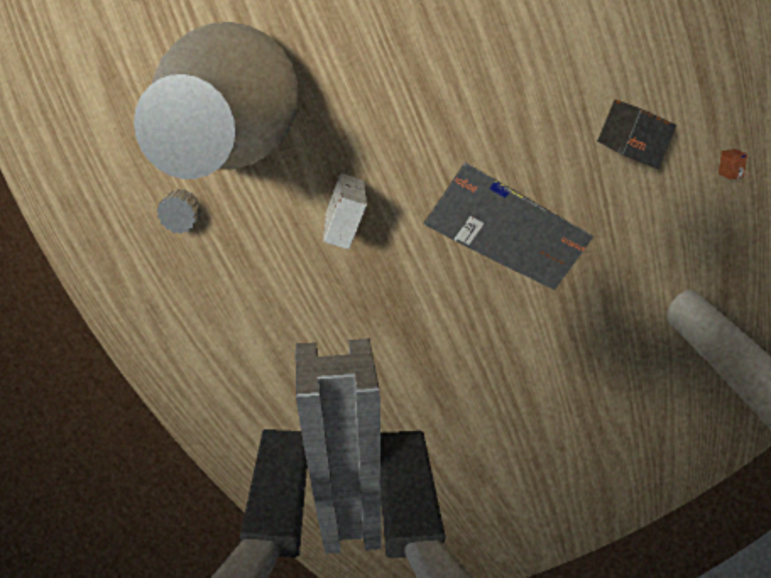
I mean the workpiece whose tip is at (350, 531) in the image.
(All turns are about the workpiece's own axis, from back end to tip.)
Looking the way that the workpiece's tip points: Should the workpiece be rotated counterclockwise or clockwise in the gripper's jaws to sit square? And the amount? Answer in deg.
5 degrees clockwise
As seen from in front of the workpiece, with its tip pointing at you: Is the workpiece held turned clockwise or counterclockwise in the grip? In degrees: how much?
5 degrees clockwise
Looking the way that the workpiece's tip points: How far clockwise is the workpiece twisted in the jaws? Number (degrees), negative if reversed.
-5
